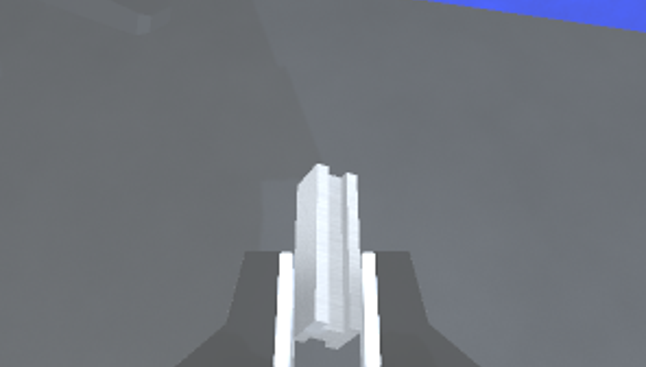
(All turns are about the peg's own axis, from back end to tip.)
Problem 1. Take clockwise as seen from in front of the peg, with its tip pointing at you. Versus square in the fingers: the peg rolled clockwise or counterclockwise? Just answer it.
Counterclockwise
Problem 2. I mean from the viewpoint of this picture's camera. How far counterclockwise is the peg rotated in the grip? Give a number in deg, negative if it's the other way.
-28
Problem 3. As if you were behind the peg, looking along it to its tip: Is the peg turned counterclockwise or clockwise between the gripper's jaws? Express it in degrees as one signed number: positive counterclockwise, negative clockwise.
-28
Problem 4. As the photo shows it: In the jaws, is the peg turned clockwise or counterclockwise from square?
Clockwise
